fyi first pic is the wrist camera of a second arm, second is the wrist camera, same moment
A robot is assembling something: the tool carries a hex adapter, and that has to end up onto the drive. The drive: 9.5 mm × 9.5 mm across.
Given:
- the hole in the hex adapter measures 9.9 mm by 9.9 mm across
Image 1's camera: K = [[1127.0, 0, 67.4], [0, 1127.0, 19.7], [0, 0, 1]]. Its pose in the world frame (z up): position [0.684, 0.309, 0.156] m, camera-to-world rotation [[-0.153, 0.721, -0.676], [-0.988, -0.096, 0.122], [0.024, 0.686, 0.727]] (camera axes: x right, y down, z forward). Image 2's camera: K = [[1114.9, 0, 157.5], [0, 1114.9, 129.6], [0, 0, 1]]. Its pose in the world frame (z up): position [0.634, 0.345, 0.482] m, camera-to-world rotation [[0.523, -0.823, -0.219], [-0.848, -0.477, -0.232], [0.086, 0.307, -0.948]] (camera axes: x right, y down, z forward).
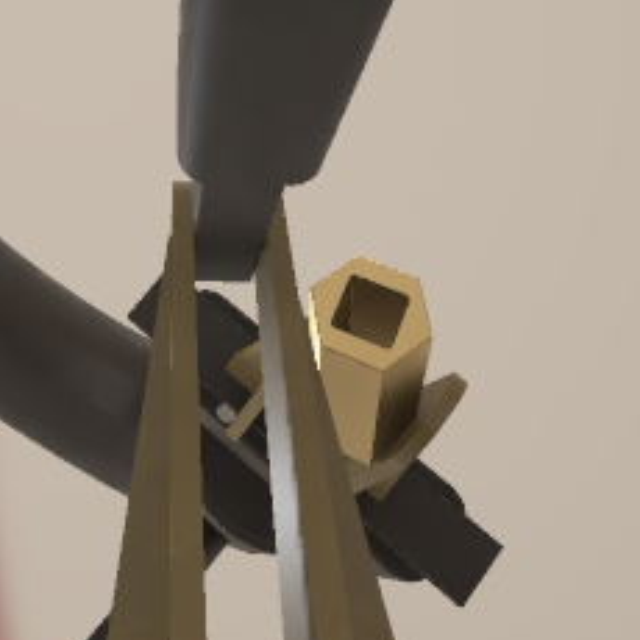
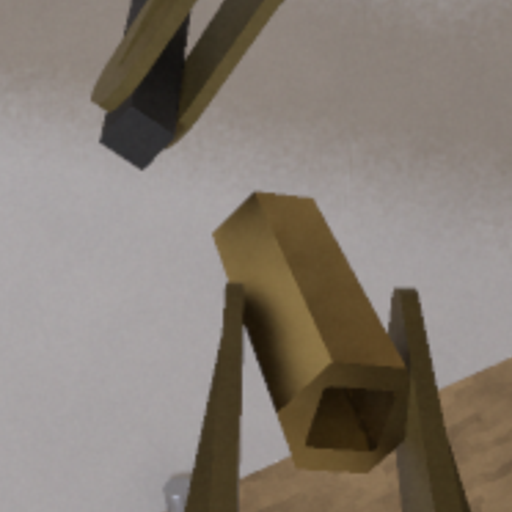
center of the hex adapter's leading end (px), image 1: [370, 311]
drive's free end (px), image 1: [219, 250]
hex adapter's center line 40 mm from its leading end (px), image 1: [360, 404]
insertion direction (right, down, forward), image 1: [-0.07, -0.42, -0.90]
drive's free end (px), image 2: [136, 139]
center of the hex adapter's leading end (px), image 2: [270, 239]
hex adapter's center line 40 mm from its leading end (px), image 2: [342, 400]
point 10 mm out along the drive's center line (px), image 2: [130, 174]
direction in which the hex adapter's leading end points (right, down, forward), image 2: [-0.14, -0.44, 0.89]
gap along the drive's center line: 1.27 cm
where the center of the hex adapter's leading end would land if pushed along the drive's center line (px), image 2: [270, 192]
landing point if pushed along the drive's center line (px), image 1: [385, 294]
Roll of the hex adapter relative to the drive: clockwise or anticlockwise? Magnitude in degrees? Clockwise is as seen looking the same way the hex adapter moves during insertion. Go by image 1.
anticlockwise, 24.9°
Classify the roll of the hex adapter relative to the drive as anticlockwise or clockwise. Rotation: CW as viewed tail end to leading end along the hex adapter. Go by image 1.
anticlockwise
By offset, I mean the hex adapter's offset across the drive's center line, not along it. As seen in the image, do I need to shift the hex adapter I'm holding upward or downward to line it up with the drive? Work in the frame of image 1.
upward
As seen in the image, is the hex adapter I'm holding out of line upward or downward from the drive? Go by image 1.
downward
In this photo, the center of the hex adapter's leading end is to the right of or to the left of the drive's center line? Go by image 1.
right
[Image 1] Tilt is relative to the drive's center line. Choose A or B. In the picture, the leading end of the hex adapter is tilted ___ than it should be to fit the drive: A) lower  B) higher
B
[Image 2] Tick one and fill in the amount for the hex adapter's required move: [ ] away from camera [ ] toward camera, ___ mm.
Toward camera, 8.7 mm
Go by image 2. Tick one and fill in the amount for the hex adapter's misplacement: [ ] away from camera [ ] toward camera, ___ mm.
Away from camera, 8.7 mm
